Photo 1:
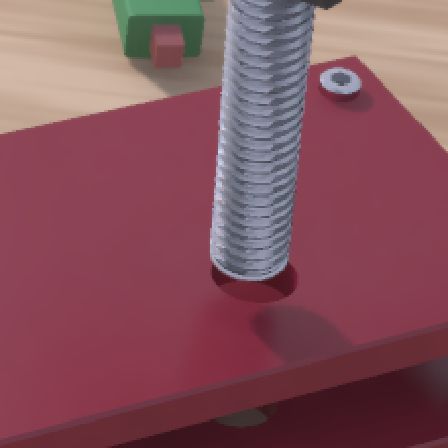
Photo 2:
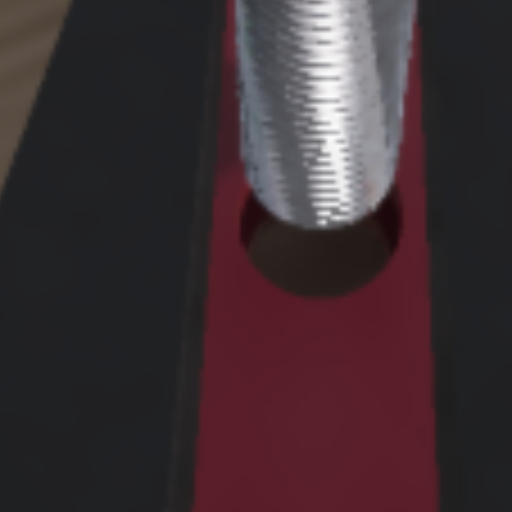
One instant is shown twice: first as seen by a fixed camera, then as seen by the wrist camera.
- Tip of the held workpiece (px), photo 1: [249, 255]
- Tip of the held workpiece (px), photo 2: [320, 158]
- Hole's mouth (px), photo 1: [254, 275]
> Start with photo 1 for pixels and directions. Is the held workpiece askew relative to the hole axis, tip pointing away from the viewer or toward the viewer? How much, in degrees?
6° away
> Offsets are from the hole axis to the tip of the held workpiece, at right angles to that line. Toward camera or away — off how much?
2.0 mm toward the camera.
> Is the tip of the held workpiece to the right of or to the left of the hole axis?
Left
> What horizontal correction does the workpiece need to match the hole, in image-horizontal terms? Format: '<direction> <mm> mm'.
right 0.8 mm
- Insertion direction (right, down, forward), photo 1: [-0.05, 0.78, 0.63]
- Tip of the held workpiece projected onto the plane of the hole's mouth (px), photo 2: [319, 174]
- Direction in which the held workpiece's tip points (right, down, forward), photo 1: [0.02, 0.72, 0.69]
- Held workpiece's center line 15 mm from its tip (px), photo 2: [322, 53]
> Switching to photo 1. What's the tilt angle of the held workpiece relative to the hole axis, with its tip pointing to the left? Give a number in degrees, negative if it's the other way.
-3
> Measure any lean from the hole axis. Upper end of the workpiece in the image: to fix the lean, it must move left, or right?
right
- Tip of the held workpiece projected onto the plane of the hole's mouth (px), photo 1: [244, 286]
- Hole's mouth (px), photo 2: [319, 214]
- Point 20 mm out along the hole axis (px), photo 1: [280, 111]
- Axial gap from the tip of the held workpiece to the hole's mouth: 3.8 mm
